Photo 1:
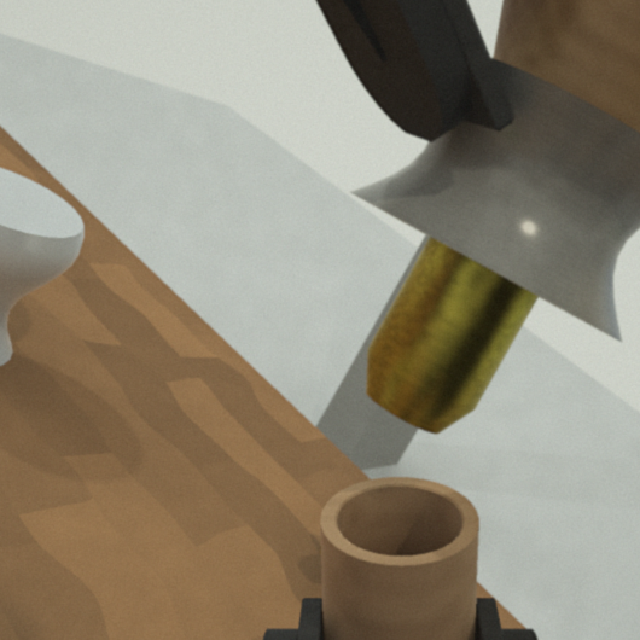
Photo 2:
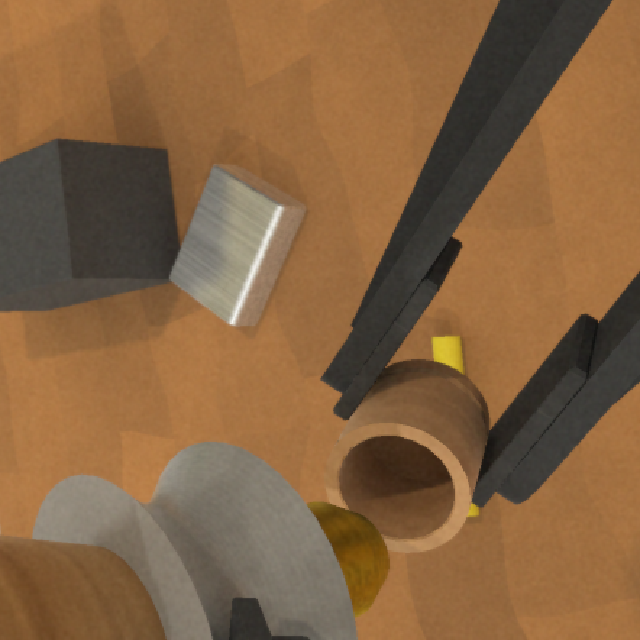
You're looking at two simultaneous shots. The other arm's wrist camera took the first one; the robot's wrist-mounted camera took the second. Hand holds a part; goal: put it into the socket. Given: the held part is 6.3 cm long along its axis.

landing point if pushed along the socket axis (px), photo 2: (374, 511)
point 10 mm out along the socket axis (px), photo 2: (379, 527)
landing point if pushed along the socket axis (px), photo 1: (401, 496)
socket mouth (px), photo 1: (399, 517)
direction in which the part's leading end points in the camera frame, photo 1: [-0.48, 0.87, 0.07]
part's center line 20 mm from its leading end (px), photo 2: (212, 600)
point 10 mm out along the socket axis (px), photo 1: (400, 425)

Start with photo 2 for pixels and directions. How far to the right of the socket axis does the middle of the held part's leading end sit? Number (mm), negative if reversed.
-1.0
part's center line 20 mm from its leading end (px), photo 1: (503, 232)
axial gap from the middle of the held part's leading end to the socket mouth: 9.5 mm
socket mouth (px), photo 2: (395, 488)
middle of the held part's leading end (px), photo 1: (402, 412)

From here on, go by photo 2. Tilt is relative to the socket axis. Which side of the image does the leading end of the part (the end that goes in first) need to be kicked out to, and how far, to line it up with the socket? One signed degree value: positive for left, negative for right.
31.1°
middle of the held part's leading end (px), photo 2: (358, 550)

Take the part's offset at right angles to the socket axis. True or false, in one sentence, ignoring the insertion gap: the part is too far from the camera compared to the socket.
True, it is too far from the camera.

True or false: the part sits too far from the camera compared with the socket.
True
